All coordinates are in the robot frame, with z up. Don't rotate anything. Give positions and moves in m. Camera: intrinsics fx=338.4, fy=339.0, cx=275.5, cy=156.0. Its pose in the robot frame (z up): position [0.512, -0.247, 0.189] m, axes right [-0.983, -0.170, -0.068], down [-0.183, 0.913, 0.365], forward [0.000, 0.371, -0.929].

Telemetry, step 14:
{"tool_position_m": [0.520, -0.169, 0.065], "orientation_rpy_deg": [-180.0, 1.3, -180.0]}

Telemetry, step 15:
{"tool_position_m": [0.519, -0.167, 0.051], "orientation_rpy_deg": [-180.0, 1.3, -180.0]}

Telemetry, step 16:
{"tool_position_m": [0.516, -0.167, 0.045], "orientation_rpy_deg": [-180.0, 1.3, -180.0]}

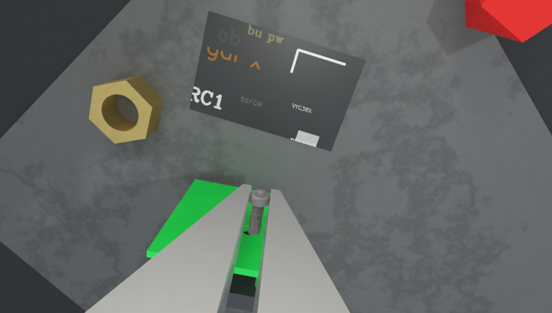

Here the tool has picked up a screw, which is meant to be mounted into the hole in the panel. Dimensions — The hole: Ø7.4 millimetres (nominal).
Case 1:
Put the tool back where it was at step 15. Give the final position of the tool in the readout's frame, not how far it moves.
[0.519, -0.167, 0.051]
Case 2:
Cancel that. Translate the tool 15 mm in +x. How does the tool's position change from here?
[0.015, 0.000, 0.000]
